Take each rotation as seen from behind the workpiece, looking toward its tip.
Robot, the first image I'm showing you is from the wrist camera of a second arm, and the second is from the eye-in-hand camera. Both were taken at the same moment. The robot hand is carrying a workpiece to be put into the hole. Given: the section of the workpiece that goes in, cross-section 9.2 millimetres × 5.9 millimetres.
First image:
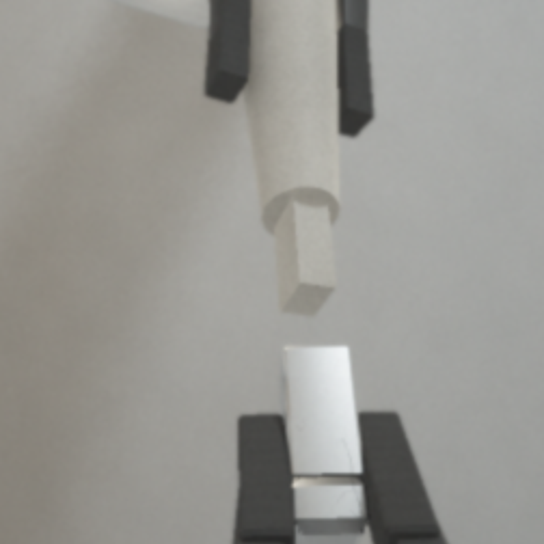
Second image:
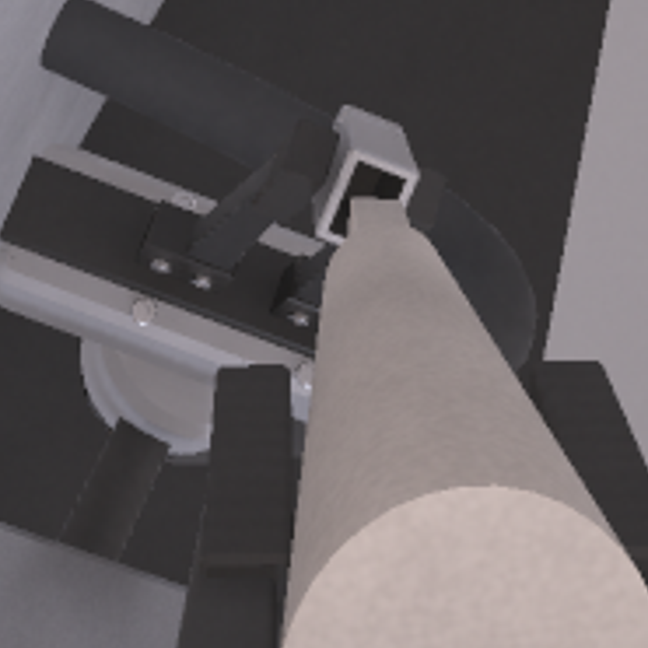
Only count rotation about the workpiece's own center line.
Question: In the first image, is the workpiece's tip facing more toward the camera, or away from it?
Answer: toward
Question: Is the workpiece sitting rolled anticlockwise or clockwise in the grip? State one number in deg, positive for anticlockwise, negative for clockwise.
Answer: -5
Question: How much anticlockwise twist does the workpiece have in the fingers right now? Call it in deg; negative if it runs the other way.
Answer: -5
